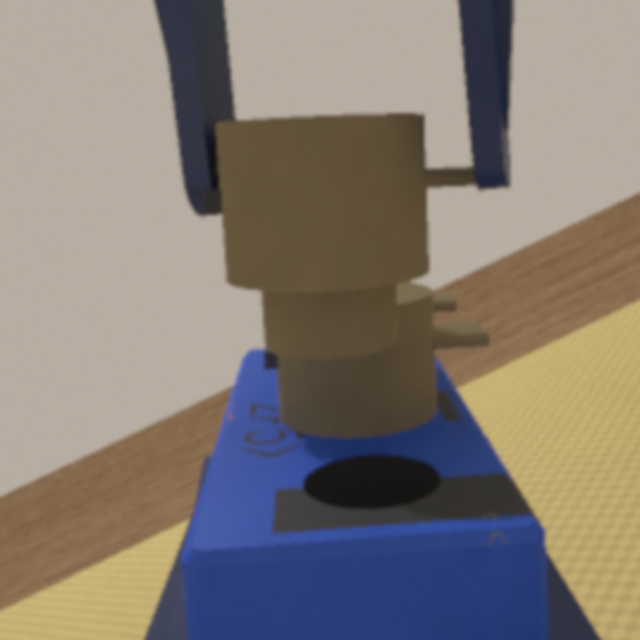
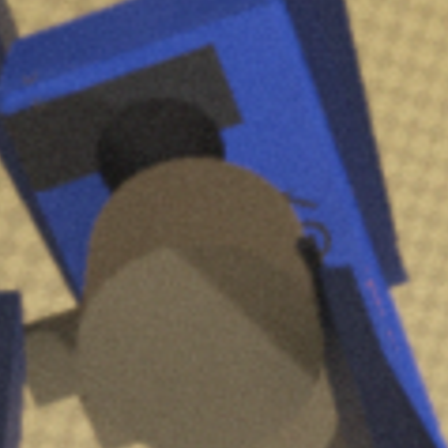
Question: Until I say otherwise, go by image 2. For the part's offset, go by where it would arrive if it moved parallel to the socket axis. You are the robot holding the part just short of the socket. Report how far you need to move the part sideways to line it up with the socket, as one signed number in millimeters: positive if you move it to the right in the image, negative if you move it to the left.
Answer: -5.3 mm
